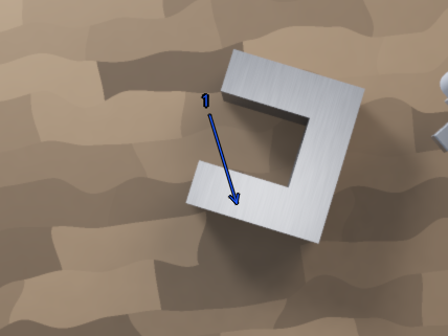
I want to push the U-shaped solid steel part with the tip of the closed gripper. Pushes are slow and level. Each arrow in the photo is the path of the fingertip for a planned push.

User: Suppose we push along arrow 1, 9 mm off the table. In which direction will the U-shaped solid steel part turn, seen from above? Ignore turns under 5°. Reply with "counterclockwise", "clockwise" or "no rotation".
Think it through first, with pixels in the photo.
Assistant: The push goes from [209, 115] to [236, 203].
In the photo, it goes mostly down.
The center of mass is at [283, 151].
The push's line passes left of the center of mass.
Pushing down, left of the center of mass, turns it counterclockwise.
Answer: counterclockwise
